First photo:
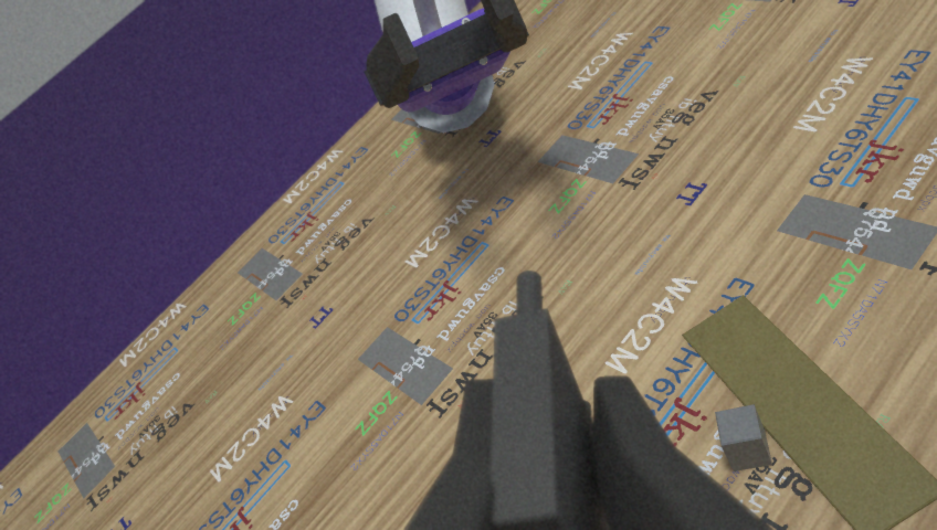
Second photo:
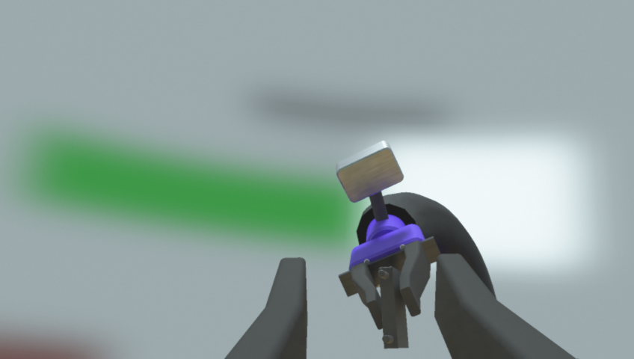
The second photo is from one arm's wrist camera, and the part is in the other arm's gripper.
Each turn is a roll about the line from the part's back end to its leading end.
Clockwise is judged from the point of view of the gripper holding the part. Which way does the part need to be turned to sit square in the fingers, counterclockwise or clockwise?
Clockwise
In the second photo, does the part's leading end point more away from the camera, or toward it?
Toward
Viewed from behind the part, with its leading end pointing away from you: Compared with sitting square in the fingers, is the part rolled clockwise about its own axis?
No
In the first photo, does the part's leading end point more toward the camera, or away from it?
Away
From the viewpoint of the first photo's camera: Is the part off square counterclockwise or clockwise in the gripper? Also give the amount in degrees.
Counterclockwise, 18°
